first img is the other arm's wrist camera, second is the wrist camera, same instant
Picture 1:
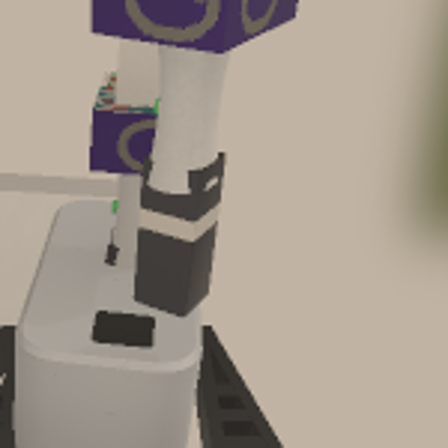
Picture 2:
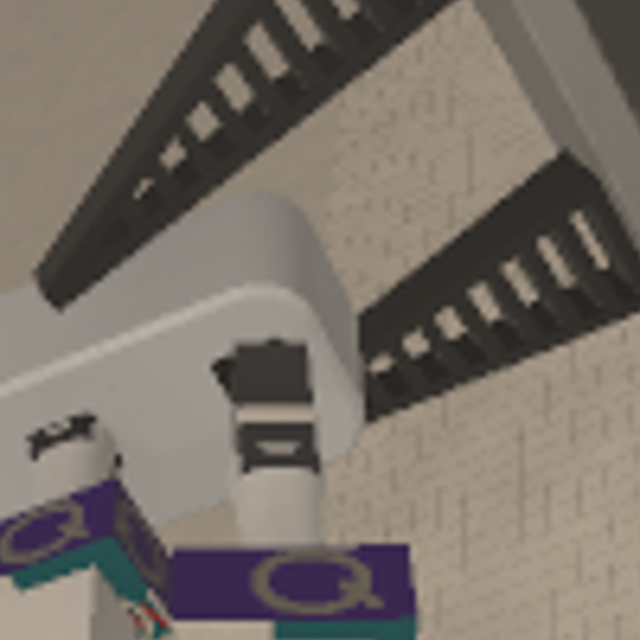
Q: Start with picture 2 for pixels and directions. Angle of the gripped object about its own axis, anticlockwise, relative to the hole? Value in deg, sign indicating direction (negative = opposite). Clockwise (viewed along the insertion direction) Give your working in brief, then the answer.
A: Across its leading end, its midline runs from (232, 370) to (305, 369)
Matched to the hole, that would run from (236, 383) to (302, 356)
So it's rolled about 26° clockwise
Answer: -26

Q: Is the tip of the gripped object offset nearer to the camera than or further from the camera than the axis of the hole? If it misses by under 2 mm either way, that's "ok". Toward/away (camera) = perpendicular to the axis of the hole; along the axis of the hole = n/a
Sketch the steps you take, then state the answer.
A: Picture 2: leading end at (269, 369), hole at (260, 378)
Picture 1: leading end at (171, 297), hole at (123, 328)
Let g be the gap along the axis, d the offset away from picture 2's camera, and s the offset to the right in picture 2
s ≈ 1.0 mm
In picture 2 it looks -0.9 mm out along the axis: 0.59 g + 0.81 d = -0.9
In picture 1 it looks 4.9 mm out along the axis: 0.85 g + 0.22 d - 0.48 s = 4.9
Solving: g = 8.2 mm, d = -7.1 mm
Answer: Nearer
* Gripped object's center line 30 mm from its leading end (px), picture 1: (192, 80)
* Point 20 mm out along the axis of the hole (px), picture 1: (136, 203)
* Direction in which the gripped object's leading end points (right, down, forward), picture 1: [-0.01, 0.86, 0.52]
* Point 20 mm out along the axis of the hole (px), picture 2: (262, 491)
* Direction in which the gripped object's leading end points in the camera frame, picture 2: [-0.02, -0.74, 0.67]
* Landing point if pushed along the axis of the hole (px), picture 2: (268, 326)
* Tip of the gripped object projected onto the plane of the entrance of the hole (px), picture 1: (164, 347)

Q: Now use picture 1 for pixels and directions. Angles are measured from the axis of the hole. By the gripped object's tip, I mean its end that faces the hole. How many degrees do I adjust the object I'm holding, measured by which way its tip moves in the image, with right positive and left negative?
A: -2°

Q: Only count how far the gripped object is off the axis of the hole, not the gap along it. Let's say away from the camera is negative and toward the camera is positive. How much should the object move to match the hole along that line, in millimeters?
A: -3.6 mm

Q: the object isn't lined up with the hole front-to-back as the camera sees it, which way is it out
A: forward, toward the camera
